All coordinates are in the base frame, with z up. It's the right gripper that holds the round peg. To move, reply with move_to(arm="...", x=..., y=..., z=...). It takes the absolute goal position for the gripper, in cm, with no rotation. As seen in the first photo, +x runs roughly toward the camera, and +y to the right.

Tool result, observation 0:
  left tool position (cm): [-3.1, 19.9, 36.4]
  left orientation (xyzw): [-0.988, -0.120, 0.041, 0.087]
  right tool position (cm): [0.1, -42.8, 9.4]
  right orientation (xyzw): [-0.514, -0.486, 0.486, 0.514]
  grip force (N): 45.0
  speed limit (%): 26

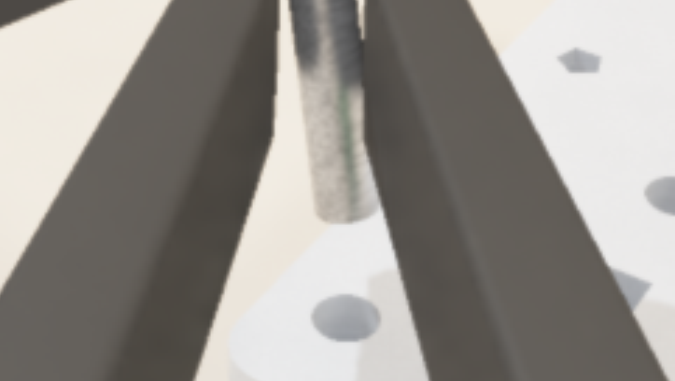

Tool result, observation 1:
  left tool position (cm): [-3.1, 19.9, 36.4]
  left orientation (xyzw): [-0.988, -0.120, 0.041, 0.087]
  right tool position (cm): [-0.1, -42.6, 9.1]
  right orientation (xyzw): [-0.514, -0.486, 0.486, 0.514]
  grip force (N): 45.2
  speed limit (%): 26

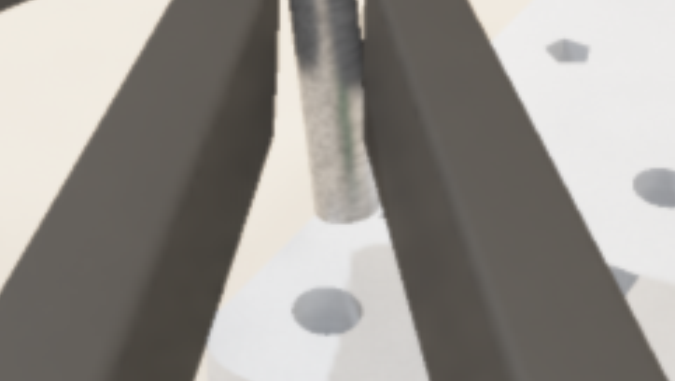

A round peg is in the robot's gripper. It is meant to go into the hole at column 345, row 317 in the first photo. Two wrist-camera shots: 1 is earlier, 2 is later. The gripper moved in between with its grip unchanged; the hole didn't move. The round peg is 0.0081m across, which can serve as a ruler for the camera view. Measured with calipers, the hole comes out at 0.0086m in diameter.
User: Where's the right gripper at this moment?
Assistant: [-0.1, -42.6, 9.1]
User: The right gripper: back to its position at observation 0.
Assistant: move_to(arm="right", x=0.1, y=-42.8, z=9.4)
